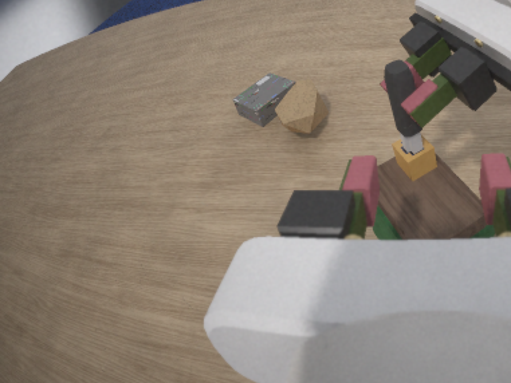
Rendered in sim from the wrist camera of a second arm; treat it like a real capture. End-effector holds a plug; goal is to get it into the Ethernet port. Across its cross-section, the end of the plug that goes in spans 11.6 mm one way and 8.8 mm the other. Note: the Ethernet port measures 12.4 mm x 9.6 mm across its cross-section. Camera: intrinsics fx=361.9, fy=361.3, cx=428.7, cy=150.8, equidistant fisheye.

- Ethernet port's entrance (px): (412, 145)
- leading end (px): (413, 146)
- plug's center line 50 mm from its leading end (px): (398, 78)
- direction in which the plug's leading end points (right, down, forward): [0.11, 0.66, 0.74]
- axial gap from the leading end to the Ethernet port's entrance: 0.1 mm
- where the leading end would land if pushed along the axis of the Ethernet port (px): (413, 146)

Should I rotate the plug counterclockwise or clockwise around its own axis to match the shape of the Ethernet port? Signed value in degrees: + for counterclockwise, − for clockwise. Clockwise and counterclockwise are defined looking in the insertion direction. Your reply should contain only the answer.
0

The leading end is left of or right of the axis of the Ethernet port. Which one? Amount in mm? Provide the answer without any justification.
right, 0.5 mm

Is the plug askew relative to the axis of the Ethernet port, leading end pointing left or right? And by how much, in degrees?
0 degrees
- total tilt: 0 degrees
